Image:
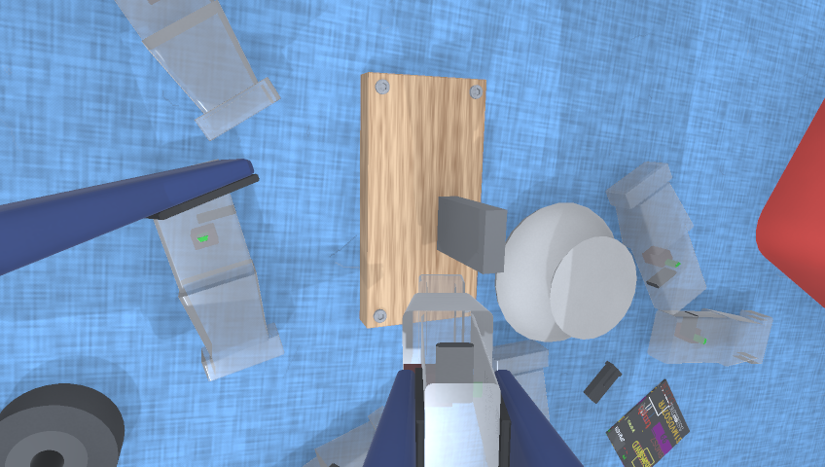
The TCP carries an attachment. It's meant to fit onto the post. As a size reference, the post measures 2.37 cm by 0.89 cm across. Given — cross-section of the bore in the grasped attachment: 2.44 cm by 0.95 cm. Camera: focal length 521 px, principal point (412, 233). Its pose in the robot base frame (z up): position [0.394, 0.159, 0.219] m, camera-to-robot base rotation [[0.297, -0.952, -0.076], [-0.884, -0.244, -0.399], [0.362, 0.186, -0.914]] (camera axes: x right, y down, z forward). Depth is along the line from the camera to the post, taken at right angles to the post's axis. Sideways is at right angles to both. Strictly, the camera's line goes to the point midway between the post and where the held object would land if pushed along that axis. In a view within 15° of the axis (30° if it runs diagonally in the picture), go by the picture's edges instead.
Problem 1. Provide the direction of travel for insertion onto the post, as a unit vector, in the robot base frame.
[0.00, 0.00, -1.00]
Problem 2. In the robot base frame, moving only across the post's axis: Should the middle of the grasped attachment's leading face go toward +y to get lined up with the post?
no
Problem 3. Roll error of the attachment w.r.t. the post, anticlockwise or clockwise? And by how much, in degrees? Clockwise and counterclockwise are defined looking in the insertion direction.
anticlockwise, 1°
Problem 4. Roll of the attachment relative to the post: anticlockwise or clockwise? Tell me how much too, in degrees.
anticlockwise, 1°
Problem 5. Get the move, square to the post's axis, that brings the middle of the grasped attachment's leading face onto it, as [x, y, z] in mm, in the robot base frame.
[29.4, -16.8, 0.0]
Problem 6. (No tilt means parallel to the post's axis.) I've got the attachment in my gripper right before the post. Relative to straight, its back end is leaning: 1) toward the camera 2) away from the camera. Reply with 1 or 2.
1
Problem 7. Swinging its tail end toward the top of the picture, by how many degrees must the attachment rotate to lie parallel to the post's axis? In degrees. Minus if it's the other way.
+10
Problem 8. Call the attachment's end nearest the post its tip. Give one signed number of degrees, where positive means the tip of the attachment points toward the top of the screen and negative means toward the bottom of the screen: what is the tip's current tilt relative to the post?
10
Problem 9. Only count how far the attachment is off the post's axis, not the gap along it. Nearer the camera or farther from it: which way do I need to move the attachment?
Farther from it.
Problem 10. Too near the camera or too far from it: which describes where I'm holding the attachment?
Too near the camera.
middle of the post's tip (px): (495, 242)
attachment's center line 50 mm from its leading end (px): (450, 381)
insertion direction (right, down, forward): [-0.36, -0.19, 0.91]
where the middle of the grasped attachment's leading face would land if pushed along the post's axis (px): (431, 308)
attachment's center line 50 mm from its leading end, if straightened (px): (519, 379)
